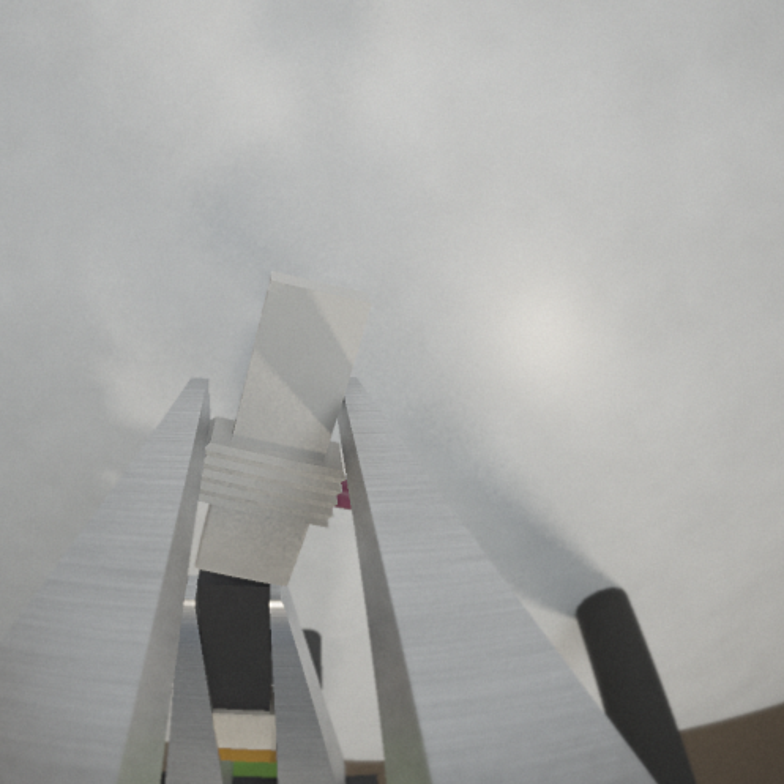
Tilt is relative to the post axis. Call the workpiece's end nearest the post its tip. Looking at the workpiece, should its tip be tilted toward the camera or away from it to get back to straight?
away
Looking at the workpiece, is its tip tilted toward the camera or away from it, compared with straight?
toward
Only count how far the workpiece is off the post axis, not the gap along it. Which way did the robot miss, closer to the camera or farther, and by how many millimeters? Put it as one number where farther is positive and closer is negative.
-1.5 mm
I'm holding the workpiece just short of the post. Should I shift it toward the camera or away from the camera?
I should shift it away from the camera.
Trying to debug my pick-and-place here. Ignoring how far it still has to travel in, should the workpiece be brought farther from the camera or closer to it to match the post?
Farther
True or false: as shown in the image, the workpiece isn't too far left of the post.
True
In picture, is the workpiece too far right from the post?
Yes
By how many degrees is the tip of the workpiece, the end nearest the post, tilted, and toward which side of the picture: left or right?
14° to the left
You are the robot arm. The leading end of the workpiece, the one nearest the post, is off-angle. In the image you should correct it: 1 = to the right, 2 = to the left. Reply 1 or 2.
1
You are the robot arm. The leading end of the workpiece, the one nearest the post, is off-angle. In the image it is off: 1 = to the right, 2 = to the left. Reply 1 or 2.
2
